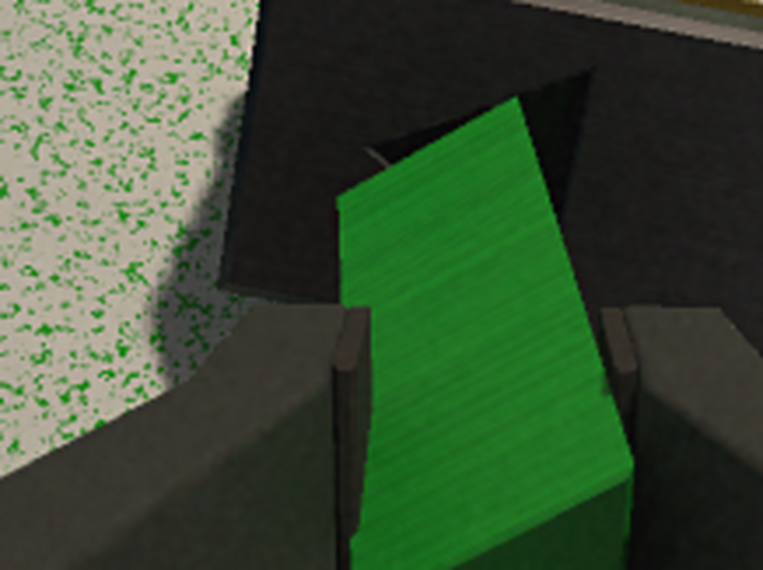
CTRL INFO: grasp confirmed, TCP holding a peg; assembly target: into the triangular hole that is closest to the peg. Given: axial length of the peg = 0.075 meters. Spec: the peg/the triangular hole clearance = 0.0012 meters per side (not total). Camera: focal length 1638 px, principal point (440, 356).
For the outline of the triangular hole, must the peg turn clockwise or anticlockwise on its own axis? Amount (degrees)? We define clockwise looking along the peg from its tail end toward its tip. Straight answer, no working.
clockwise, 10.6°
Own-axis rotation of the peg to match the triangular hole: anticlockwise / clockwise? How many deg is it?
clockwise, 10.6°
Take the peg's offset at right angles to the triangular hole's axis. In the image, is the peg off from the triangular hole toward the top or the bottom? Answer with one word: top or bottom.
bottom
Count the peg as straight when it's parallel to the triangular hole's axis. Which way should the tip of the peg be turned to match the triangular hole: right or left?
Right
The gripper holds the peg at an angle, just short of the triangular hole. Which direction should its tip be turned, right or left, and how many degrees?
Right, 5.5 degrees
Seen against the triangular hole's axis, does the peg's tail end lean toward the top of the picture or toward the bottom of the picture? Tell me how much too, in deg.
down, 12.1°
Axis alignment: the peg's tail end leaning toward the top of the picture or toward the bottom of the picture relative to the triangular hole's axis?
down
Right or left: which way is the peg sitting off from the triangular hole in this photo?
left
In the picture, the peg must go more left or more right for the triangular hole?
More right
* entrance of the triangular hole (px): (502, 173)
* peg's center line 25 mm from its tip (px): (474, 291)
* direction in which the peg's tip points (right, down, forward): [-0.07, -0.48, 0.87]
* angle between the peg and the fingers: 13.4°
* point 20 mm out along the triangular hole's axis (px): (503, 208)
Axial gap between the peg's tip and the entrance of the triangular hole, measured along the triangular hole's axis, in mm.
Hard to tell when looking along the axis: about 5 to 25 mm. A side view would settle it.
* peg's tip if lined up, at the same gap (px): (502, 185)
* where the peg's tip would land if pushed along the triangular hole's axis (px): (456, 179)
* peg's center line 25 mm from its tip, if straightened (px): (450, 241)
